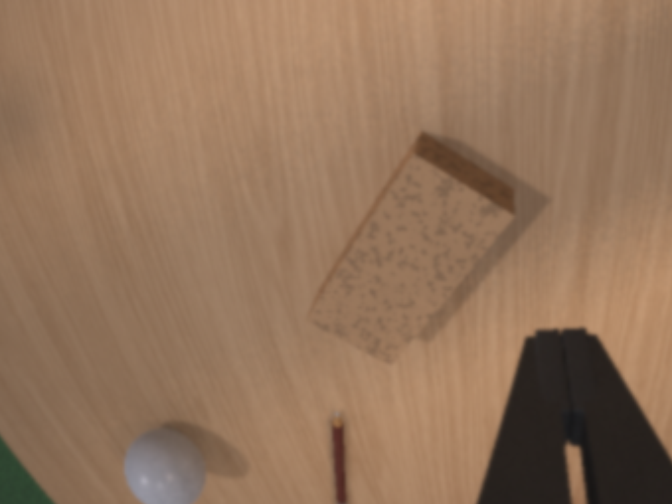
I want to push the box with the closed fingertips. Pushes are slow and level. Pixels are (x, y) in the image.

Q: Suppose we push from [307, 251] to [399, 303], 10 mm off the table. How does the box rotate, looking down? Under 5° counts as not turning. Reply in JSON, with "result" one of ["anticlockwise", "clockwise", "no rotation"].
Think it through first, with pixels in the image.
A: In the image, it goes mostly right.
The center of mass is at [403, 257]. Projected to the push's height, it's at [404, 253].
The push's line passes below the center of mass.
Pushing right, below the center of mass, turns it counterclockwise.
Answer: {"result": "anticlockwise"}
